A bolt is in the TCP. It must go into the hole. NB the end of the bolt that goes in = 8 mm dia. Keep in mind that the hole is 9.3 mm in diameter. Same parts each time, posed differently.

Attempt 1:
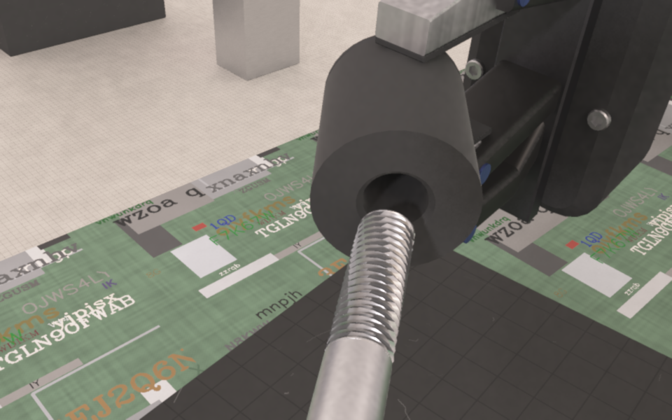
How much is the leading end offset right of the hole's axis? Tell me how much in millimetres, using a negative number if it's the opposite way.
-1.3
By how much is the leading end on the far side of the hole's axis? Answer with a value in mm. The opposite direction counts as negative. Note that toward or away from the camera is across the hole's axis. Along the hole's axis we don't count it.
2.0
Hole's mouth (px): (395, 204)
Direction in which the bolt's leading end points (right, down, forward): [0.19, -0.61, 0.77]

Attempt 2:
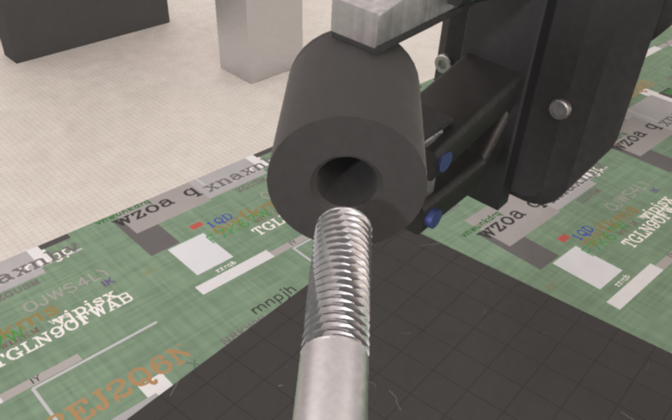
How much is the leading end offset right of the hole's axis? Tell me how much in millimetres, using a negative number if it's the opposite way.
0.0
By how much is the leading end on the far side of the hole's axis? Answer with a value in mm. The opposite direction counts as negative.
0.0
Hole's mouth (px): (346, 185)
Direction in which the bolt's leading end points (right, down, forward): [0.05, -0.61, 0.79]

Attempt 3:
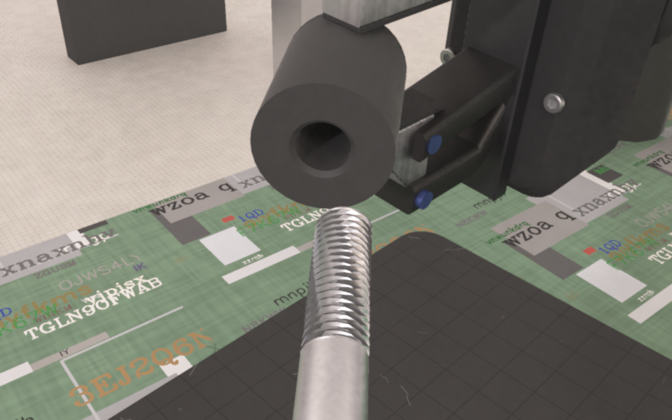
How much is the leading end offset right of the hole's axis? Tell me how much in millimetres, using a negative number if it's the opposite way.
6.0
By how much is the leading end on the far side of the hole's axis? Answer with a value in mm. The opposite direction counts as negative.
-2.0
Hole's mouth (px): (322, 149)
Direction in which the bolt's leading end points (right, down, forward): [0.05, -0.61, 0.79]

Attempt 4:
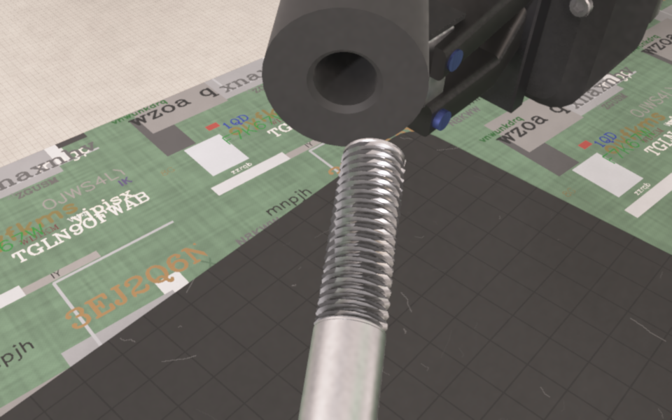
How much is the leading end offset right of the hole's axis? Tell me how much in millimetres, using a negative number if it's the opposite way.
4.9
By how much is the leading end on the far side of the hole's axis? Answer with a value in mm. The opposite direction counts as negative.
-2.6
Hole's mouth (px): (344, 82)
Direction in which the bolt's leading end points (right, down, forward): [0.14, -0.84, 0.53]

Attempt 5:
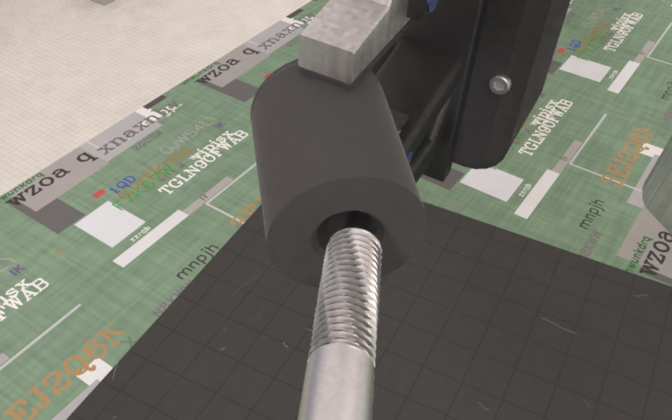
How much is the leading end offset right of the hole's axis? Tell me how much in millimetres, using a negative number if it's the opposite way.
0.5
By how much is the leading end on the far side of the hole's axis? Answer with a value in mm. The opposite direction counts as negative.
-2.0
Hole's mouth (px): (347, 236)
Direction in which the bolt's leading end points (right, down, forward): [0.09, -0.54, 0.84]

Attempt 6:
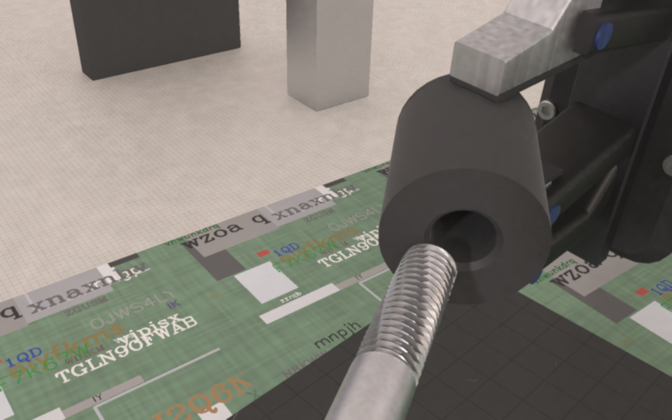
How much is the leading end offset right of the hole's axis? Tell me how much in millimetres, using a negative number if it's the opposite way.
-4.5
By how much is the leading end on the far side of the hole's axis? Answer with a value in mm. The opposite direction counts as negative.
2.4
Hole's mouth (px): (463, 240)
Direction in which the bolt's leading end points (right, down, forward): [0.33, -0.48, 0.81]

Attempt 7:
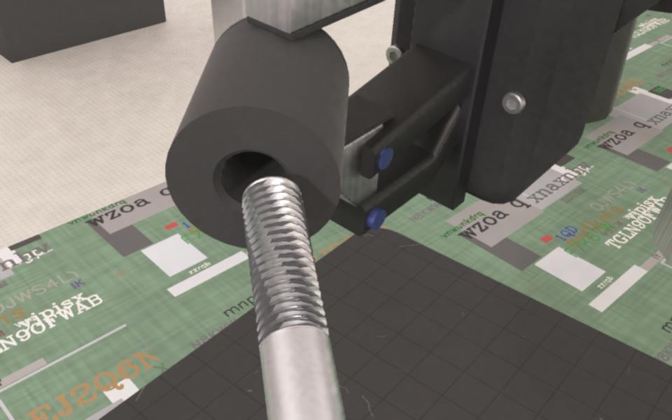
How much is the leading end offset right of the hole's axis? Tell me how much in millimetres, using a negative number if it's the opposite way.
2.7
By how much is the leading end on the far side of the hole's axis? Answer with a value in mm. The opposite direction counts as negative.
-1.3
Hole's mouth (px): (253, 183)
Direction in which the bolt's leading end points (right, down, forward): [-0.17, -0.72, 0.67]
